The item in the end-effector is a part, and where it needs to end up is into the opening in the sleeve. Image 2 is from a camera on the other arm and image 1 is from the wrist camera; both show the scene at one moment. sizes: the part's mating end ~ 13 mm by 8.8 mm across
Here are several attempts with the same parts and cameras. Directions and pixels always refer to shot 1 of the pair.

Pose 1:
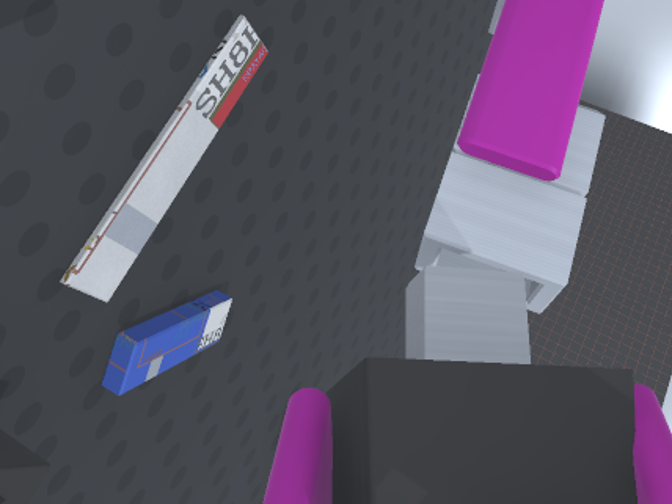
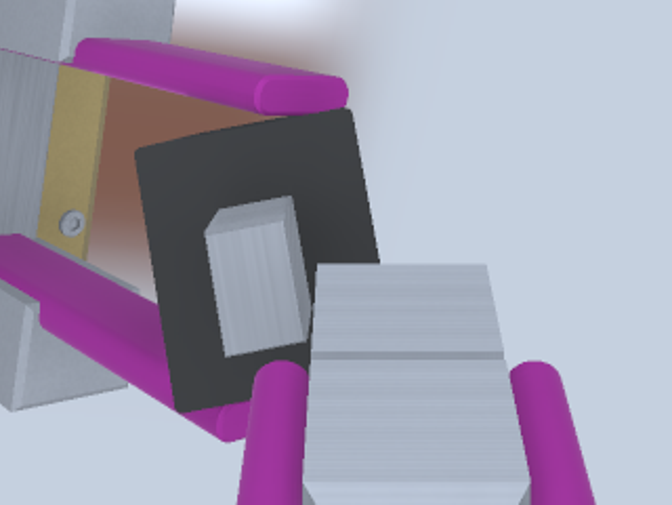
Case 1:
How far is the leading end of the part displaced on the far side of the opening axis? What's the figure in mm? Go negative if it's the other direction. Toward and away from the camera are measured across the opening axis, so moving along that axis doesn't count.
-15
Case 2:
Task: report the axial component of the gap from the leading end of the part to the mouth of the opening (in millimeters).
6 mm

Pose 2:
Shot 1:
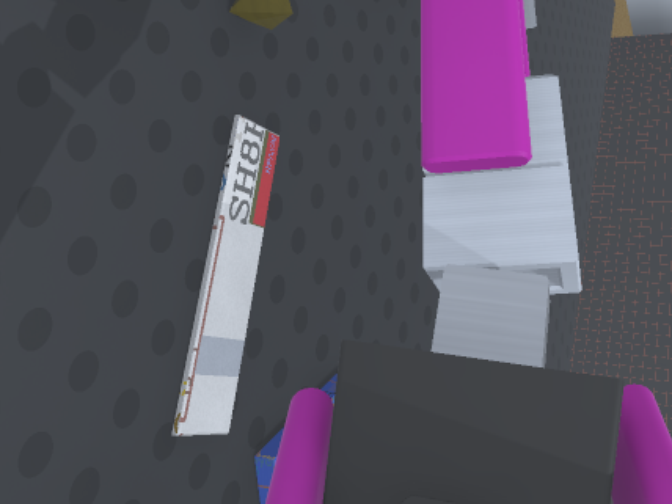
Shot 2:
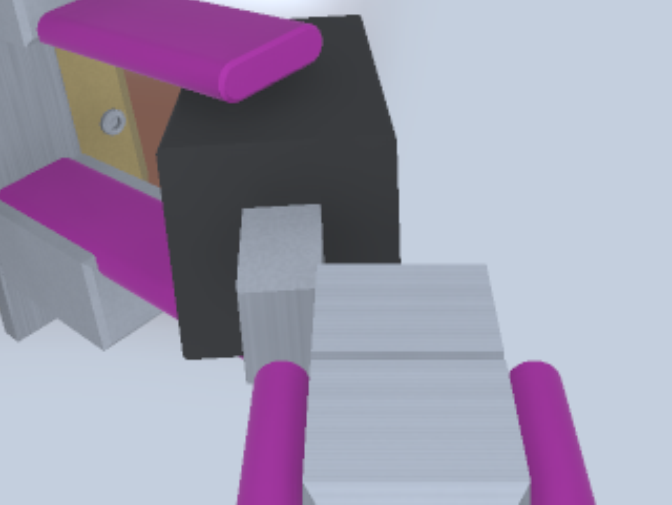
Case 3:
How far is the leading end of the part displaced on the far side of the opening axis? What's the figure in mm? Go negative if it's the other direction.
-12
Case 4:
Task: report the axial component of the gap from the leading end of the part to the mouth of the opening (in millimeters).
3 mm

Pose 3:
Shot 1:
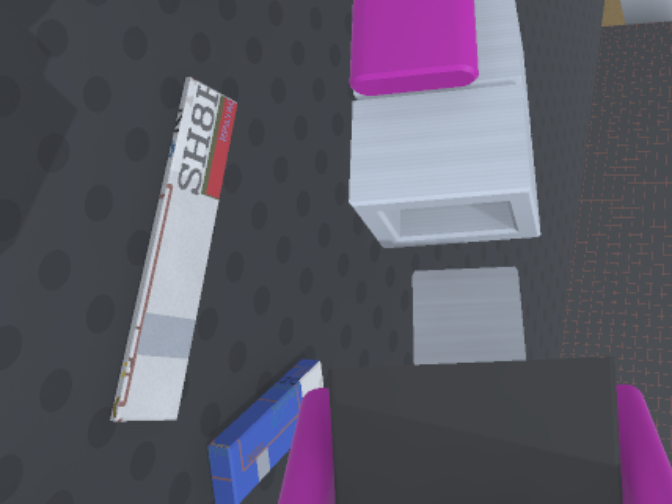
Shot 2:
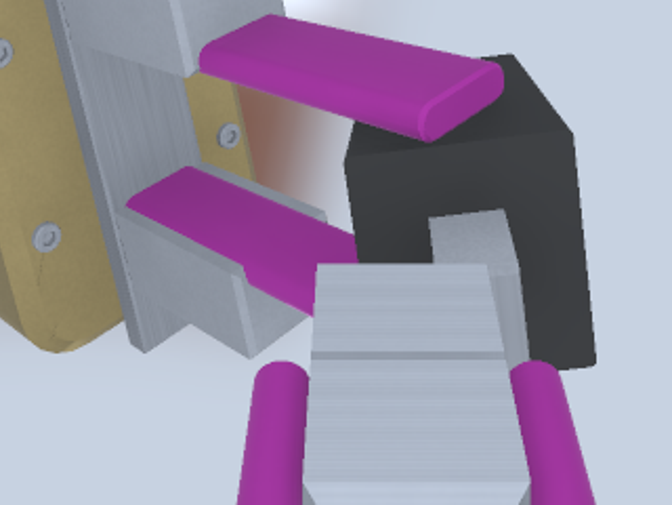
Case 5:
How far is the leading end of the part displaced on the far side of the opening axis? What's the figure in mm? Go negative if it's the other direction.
9
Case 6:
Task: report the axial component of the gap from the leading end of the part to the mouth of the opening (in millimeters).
4 mm

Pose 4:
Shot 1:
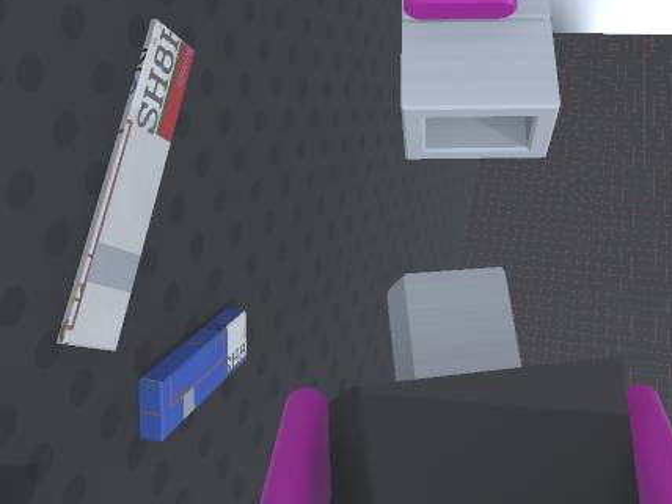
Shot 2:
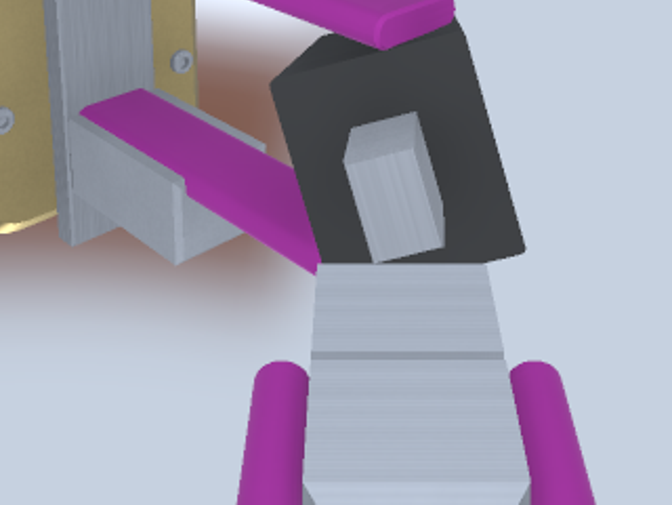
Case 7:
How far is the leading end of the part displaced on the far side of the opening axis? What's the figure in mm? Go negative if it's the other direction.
0
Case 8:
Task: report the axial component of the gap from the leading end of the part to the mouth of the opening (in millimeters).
20 mm
